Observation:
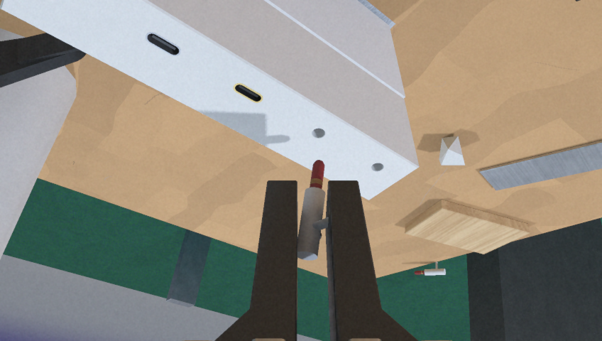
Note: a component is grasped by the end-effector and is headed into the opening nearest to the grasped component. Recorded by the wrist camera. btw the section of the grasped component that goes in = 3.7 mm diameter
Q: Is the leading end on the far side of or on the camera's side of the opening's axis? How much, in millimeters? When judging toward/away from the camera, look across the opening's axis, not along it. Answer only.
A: far side, 2.2 mm
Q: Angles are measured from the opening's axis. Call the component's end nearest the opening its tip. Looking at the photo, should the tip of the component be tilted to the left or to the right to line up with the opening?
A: To the left.
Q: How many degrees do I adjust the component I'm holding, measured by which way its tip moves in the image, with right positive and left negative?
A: -8°
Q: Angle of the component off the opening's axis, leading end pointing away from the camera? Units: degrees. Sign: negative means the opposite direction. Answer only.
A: -7
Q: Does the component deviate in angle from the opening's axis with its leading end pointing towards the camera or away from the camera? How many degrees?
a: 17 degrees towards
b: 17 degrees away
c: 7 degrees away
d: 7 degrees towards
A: d
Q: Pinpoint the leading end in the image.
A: (319, 162)
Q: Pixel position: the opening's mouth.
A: (318, 133)
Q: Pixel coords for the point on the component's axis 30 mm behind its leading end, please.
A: (306, 251)
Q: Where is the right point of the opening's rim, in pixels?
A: (325, 133)
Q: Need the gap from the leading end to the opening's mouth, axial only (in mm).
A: 10.4 mm
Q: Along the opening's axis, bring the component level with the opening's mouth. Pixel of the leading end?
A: (318, 138)
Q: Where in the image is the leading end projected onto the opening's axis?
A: (319, 157)
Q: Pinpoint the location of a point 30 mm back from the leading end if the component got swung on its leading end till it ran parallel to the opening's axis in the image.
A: (322, 246)
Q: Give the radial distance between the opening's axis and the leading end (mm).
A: 2.2 mm
